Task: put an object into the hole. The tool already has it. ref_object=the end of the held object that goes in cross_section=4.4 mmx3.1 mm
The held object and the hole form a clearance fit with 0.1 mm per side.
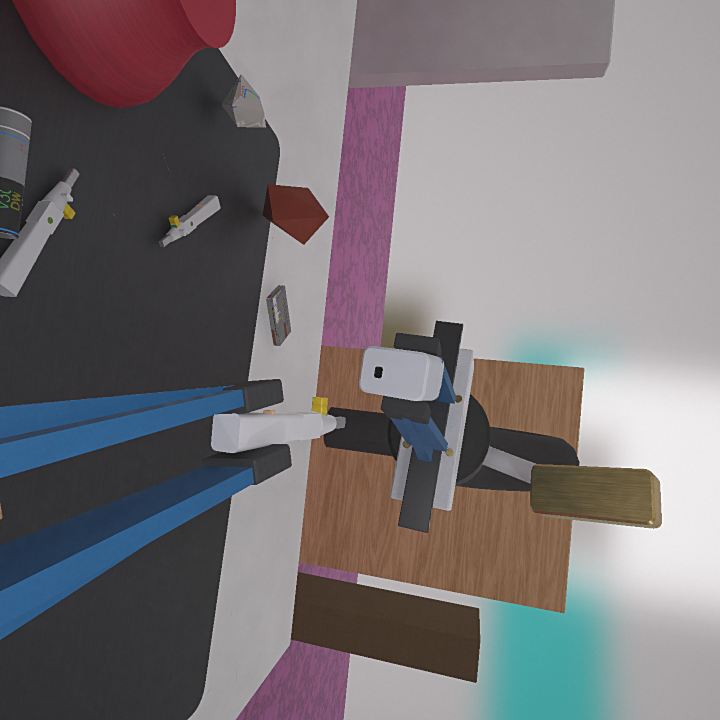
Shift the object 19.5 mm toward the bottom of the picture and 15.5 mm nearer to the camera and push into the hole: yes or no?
No. That move goes the wrong way. Roll the object 5° clockwise, as seen from its rear end. Shift the object 19.5 mm toward the top of the picture and 15.5 mm nearer to the camera. Then guide it straight in.
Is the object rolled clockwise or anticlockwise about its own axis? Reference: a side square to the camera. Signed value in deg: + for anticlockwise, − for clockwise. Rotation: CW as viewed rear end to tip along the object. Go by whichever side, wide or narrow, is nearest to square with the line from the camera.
-10
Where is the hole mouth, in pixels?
(378, 372)
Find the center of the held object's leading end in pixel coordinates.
(342, 422)
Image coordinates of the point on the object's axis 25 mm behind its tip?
(310, 424)
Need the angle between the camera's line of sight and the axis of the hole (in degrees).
21°
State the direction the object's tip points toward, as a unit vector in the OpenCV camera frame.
[0.41, 0.08, 0.91]
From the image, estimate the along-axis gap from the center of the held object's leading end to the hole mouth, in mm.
1.2 mm
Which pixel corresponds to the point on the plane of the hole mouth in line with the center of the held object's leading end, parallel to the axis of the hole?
(343, 422)
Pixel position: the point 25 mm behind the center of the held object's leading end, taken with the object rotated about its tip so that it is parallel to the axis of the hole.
(311, 425)
